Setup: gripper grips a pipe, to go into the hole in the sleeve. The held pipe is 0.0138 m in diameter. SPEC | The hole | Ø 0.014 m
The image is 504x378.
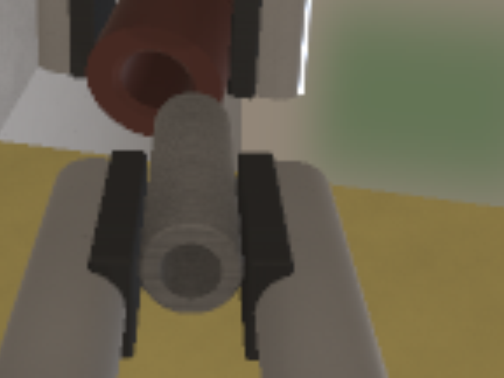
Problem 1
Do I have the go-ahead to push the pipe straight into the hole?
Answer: No. Tilt the pipe's tail end 6° left and 20° away from the camera, pivoting on its tip. Move the pipe 10 mm left and 3 mm away from the camera. Then guide it straight in.
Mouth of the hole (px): (153, 85)
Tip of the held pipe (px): (192, 128)
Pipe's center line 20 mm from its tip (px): (191, 180)
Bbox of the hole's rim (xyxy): [118, 55, 188, 113]
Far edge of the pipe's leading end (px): (181, 161)
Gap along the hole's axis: 11 mm
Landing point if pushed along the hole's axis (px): (205, 89)
